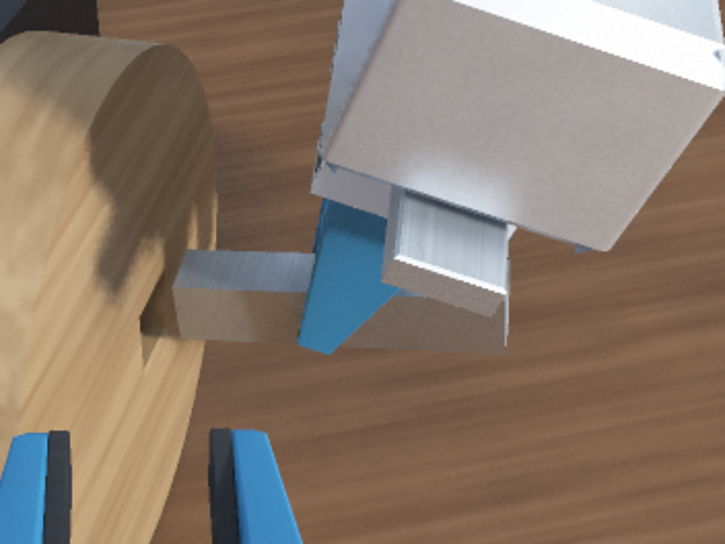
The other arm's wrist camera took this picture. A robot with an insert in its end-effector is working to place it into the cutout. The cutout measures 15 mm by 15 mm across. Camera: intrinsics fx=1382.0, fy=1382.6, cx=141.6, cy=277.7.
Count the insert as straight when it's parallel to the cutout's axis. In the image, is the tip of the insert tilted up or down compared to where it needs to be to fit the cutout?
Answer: down
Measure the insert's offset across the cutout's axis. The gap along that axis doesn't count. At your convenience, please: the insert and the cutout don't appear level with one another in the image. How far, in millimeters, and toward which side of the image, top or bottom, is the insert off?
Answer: Toward the top, 7.0 mm
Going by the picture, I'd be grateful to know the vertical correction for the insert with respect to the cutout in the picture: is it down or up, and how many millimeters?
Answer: Down, 7.0 mm
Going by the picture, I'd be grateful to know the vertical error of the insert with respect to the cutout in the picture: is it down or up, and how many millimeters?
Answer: Up, 7.0 mm
